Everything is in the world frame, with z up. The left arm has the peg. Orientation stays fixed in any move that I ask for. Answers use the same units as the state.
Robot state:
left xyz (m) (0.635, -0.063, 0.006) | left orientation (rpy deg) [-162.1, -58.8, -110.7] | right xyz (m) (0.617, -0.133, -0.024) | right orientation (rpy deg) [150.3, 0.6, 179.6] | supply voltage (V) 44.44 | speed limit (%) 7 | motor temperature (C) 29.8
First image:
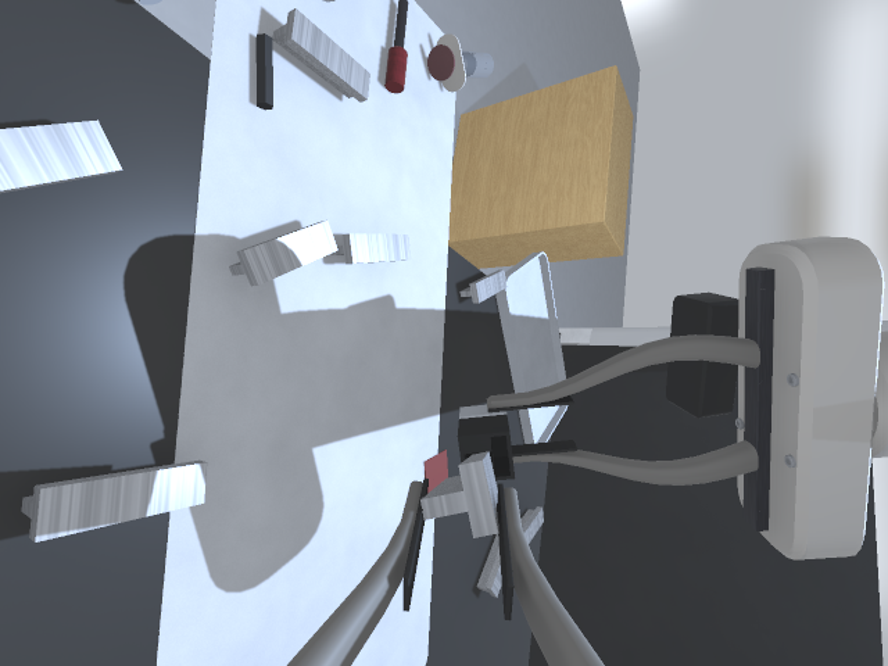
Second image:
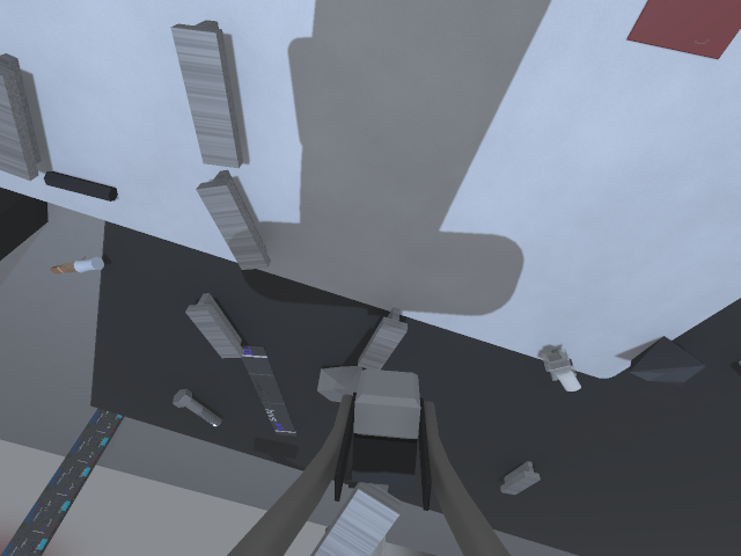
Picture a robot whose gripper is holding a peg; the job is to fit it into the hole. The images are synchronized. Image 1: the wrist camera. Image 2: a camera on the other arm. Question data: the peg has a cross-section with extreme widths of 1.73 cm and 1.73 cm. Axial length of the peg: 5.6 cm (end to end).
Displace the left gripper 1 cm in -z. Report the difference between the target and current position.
(0.000, 0.000, -0.010)
